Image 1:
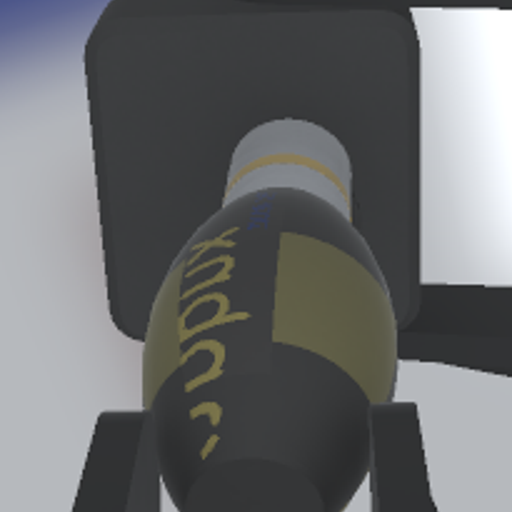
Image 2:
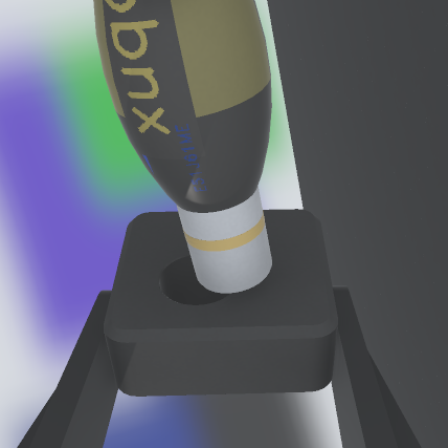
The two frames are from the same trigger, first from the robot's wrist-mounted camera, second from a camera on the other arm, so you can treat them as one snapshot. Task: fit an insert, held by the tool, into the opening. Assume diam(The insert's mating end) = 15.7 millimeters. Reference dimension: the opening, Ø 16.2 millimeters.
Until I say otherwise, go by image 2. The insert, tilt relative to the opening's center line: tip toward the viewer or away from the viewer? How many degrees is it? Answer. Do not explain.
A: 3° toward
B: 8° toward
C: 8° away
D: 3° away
A
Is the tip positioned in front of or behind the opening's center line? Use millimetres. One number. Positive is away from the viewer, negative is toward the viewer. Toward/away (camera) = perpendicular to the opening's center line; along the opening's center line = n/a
0.1
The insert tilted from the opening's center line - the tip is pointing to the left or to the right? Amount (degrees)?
right, 9°
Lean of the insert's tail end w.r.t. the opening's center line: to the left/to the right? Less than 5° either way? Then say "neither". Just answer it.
left
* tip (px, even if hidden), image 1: [290, 171]
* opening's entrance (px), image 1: [297, 221]
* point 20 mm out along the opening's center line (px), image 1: [296, 280]
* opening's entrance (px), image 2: [198, 277]
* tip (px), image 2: [234, 269]
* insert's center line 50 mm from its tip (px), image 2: [175, 14]
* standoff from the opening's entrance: 1.3 mm
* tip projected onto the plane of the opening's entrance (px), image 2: [235, 275]
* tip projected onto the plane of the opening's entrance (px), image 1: [291, 168]
